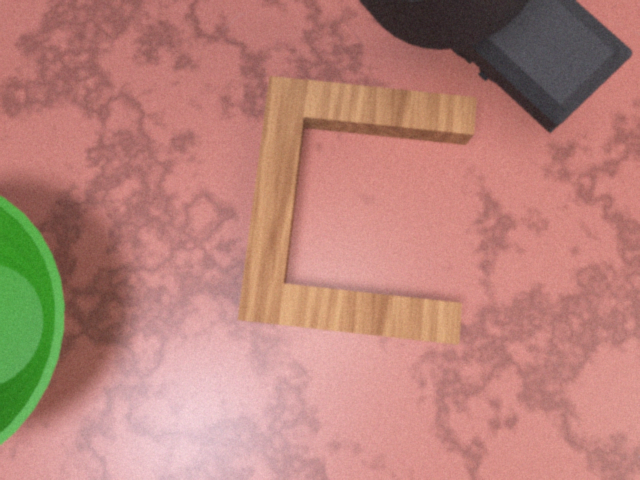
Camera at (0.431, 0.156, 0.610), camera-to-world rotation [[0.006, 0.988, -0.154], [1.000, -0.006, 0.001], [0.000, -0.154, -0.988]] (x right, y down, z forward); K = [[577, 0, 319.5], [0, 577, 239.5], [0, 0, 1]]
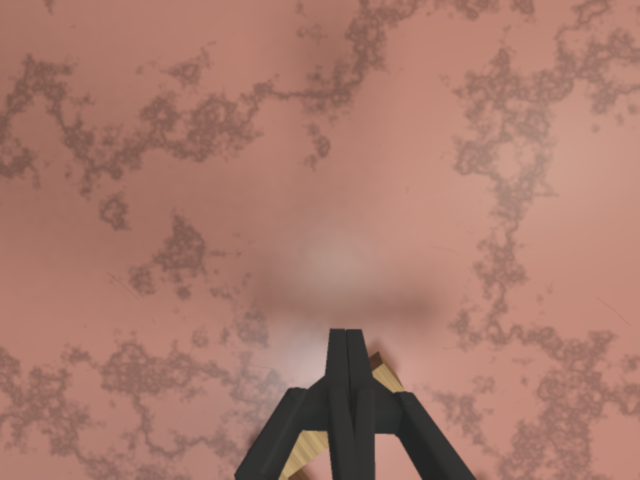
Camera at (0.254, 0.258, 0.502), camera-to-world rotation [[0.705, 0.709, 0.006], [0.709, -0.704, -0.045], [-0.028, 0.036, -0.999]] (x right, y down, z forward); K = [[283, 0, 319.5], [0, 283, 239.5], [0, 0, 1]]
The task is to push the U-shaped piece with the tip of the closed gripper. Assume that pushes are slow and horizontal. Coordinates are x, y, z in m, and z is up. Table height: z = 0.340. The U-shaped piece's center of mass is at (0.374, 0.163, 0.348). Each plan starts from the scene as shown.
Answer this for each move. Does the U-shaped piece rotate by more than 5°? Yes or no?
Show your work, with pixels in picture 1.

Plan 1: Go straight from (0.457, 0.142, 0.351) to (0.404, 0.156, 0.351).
Center of mass: (335, 206)
Path: (288, 390) to (320, 270)
Looking along the push, its line passes 0.001 m right of the center of mass.
That leaves almost no lever to turn it.
Answer: No

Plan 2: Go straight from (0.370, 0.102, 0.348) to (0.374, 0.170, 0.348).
Center of mass: (335, 206)
Path: (203, 198) to (349, 206)
The line of the push goes through the center of mass.
That leaves almost no lever to turn it.
Answer: No

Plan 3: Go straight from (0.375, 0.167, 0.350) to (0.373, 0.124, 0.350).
Center of mass: (335, 206)
Path: (344, 207) to (250, 203)
Looking along the push, its line passes 0.001 m left of the center of mass.
That leaves almost no lever to turn it.
Answer: No
